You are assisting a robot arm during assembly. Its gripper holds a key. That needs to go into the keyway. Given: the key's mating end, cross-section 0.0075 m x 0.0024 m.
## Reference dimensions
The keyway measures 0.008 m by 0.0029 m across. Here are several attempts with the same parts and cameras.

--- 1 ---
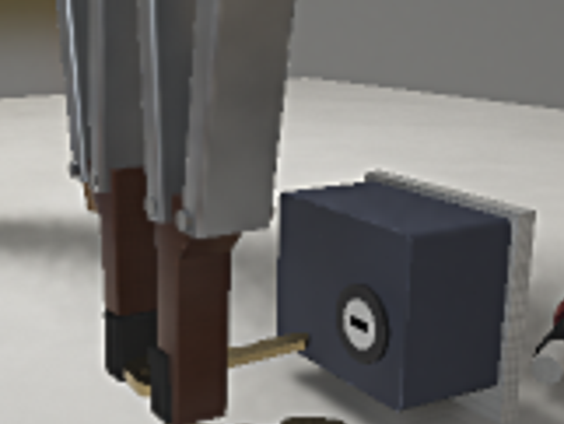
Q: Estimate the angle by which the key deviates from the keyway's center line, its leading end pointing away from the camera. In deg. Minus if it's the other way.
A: -5
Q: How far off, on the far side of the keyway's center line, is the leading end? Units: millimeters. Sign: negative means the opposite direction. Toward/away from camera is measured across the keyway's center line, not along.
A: +3.2
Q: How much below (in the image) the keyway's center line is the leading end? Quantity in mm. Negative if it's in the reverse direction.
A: +0.8
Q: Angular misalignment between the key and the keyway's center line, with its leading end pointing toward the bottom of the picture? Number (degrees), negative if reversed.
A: -2
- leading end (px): (307, 337)

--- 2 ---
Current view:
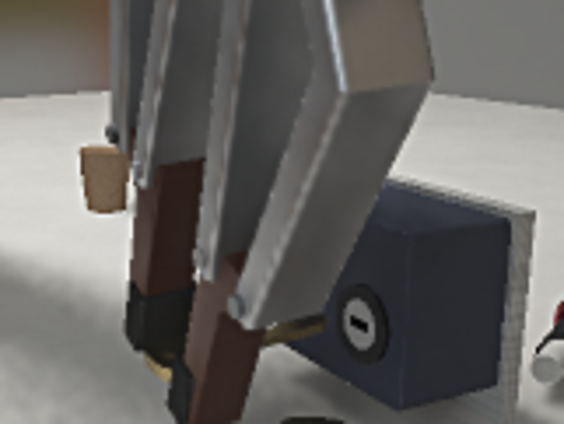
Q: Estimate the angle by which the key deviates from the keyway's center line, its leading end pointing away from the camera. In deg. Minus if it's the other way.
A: -2
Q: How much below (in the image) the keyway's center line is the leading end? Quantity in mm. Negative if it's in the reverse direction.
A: -2.7
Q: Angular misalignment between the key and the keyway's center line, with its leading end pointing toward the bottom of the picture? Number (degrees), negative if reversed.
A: -3
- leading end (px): (324, 320)

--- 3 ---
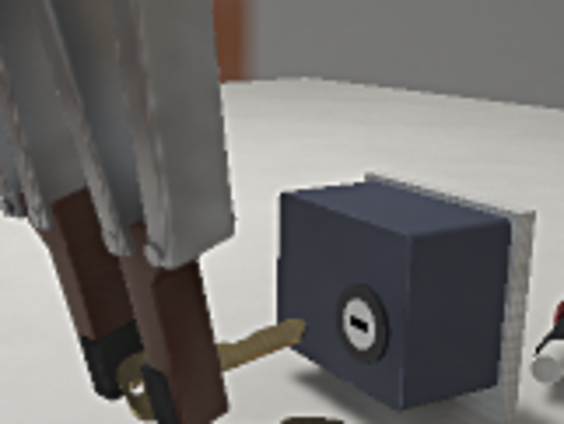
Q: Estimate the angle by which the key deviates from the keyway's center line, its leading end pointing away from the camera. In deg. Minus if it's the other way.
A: -15
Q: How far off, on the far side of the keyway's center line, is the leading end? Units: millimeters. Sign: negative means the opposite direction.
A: -2.1
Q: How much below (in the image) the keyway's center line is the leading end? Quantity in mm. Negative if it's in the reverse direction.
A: -2.8
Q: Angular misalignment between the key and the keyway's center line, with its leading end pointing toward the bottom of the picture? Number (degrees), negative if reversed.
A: -10
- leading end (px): (303, 324)

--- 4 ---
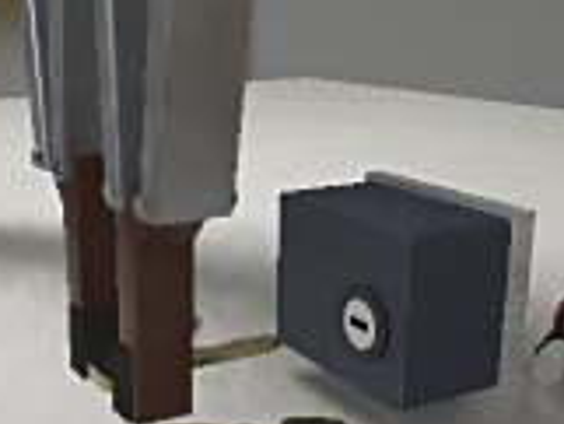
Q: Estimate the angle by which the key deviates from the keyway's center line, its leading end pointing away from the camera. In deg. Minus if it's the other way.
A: 0
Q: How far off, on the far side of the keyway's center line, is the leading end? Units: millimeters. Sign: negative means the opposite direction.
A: 0.0
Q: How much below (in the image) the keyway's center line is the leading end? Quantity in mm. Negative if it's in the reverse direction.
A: 0.0
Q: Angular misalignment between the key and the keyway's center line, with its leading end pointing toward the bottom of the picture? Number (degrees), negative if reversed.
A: 0
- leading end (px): (277, 340)

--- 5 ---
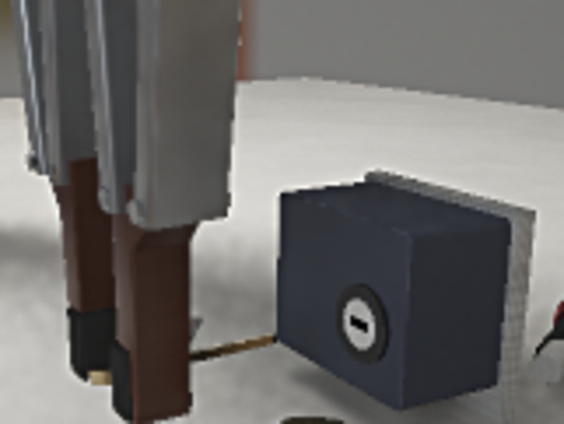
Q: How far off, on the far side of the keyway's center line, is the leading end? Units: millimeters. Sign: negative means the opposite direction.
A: +2.1
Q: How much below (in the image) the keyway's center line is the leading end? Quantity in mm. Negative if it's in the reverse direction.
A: -0.9
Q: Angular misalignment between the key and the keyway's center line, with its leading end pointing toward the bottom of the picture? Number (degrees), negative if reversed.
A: -1
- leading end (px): (274, 337)

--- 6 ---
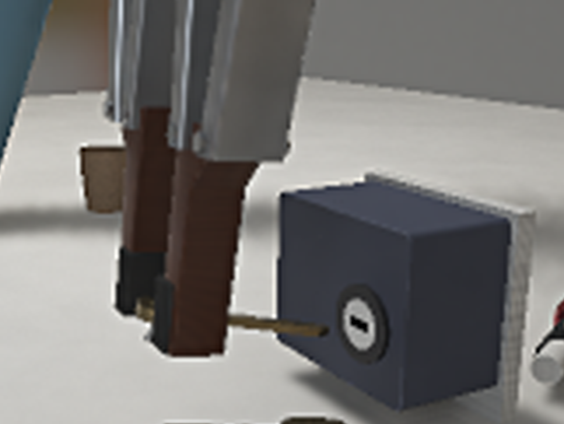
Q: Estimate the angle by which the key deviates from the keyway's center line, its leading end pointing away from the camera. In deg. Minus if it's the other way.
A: -16
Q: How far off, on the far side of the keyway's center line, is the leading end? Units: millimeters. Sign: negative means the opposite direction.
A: -3.1
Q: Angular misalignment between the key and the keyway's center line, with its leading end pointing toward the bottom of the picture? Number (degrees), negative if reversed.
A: +18
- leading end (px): (327, 330)

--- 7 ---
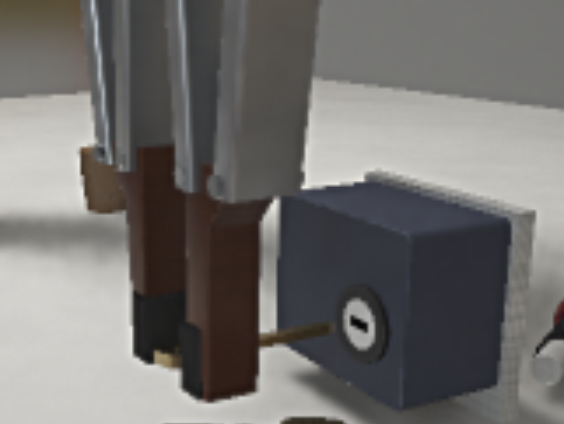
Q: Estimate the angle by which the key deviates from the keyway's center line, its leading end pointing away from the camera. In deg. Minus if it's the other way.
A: 0
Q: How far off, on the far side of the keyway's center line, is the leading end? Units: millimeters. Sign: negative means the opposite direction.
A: +0.8
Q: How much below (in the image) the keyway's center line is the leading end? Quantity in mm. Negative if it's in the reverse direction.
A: -0.9
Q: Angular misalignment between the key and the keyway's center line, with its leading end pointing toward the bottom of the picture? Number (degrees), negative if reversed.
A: 0
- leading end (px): (331, 326)

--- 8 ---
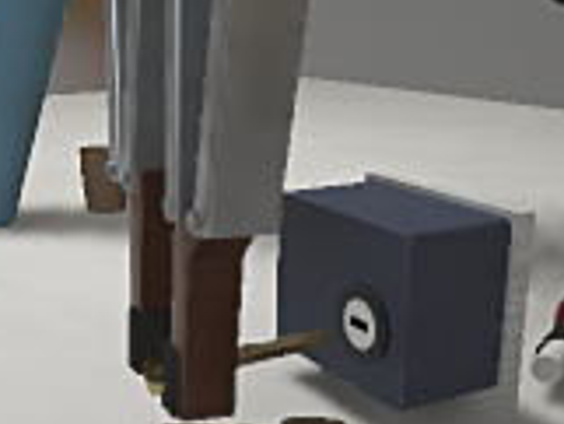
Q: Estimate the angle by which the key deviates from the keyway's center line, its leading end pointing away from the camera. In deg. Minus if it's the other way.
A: -19
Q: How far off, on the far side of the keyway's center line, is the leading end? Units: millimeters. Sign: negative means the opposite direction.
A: -0.9
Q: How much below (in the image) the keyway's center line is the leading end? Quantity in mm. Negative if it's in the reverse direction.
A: +1.1
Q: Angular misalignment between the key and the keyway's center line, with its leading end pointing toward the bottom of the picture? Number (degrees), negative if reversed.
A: -2
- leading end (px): (329, 334)
